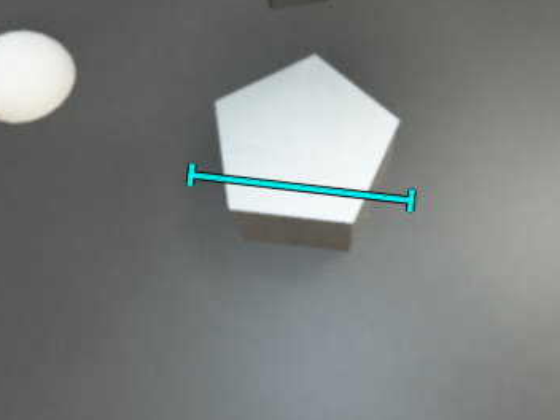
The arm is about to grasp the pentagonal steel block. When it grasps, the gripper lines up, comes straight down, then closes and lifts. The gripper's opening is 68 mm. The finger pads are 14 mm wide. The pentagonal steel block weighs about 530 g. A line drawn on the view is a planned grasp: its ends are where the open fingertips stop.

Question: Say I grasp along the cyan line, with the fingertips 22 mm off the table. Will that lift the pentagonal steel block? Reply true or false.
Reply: true
